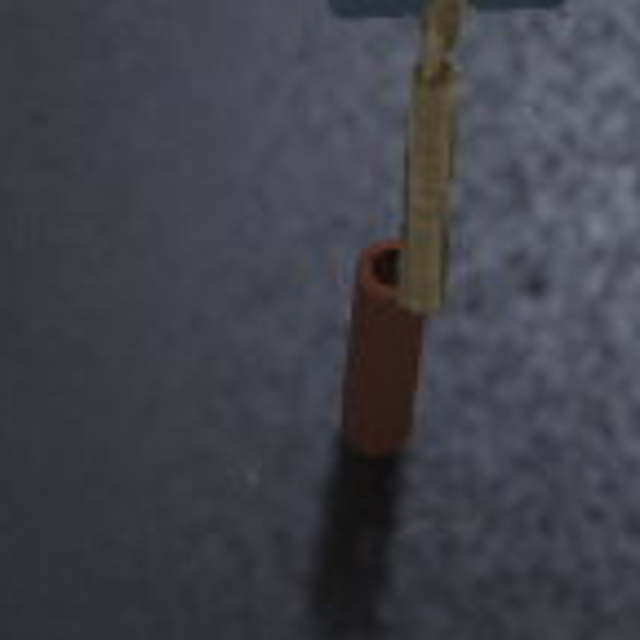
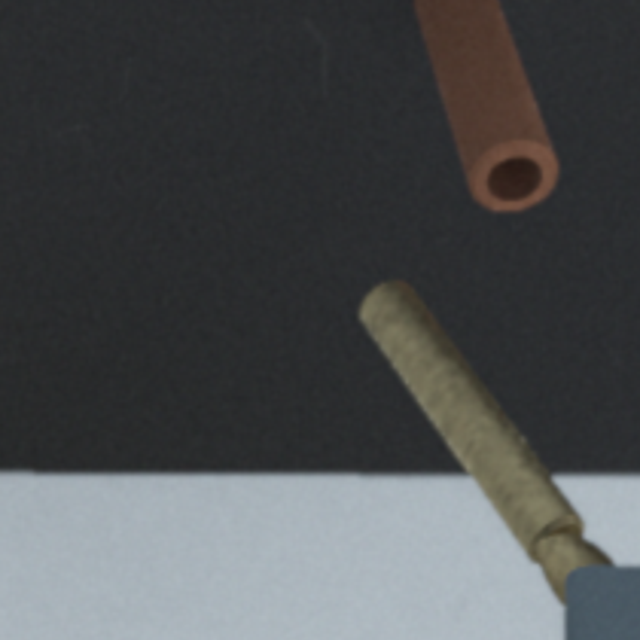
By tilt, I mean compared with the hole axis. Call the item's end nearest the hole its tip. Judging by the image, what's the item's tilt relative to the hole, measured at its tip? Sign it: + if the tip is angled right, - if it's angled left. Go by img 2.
-16°
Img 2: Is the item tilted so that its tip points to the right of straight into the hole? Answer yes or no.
no
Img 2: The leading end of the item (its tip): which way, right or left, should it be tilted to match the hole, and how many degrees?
Right, 16°
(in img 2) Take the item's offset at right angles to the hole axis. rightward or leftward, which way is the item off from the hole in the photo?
leftward
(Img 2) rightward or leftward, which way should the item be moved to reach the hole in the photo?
rightward
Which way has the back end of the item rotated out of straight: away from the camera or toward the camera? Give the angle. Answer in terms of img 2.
Away from the camera, 4°
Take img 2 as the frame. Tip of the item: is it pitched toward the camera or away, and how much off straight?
Toward, 4°
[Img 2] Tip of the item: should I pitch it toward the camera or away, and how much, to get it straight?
Away, 4°
